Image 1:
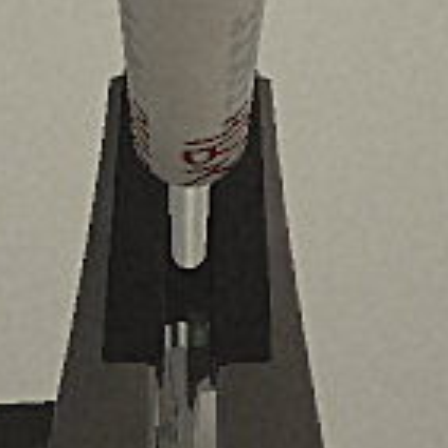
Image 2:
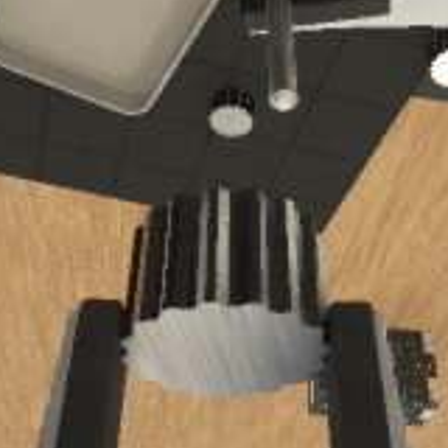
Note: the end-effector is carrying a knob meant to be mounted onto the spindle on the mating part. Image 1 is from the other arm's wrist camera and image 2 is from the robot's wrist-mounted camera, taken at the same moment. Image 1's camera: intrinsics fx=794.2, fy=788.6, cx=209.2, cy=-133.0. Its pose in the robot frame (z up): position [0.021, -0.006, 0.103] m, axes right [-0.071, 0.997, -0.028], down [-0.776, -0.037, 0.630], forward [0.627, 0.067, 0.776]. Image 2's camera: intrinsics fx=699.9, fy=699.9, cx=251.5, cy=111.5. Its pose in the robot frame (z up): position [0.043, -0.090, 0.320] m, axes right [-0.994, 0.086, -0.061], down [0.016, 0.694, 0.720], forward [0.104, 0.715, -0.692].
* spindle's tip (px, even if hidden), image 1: (188, 252)
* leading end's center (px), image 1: (194, 244)
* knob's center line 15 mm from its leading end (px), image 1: (193, 269)
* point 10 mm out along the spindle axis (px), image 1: (188, 272)
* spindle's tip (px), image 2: (283, 104)
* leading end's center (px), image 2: (228, 244)
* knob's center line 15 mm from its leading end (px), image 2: (226, 338)
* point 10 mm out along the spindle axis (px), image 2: (286, 147)
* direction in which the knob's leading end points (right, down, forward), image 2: [-0.01, -0.72, 0.70]
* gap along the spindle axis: 27.2 mm
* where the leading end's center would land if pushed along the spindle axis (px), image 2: (230, 115)
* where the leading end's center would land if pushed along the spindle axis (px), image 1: (195, 188)
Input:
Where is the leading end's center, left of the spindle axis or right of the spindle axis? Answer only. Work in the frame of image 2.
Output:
left
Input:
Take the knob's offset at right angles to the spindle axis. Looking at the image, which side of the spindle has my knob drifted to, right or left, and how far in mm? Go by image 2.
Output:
Left, 9.5 mm
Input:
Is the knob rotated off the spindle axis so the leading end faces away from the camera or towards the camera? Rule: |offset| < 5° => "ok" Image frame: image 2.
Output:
ok
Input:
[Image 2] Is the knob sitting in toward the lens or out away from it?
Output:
out
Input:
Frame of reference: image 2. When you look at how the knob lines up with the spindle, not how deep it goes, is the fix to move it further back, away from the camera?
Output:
No
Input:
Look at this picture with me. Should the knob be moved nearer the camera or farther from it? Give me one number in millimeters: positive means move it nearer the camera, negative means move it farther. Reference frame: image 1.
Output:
+9.7 mm
